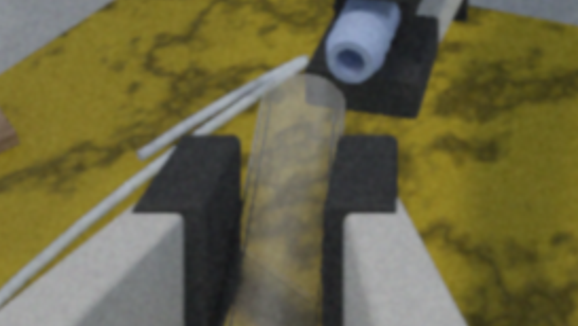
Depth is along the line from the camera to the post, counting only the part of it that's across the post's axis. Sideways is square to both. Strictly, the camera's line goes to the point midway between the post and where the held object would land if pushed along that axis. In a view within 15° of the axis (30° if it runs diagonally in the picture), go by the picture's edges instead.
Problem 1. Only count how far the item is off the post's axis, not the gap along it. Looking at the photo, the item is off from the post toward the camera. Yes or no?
No
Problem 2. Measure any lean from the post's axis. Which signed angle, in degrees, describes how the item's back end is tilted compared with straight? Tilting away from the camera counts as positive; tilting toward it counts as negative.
+4°
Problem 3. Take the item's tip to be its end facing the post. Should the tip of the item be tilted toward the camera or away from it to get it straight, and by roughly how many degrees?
Away from the camera, 4°
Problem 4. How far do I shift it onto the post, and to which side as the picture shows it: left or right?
5 mm to the right
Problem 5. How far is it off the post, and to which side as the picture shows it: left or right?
5 mm to the left
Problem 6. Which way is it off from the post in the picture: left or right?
Left
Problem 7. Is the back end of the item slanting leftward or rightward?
It slants rightward.
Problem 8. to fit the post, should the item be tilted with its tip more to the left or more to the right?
right
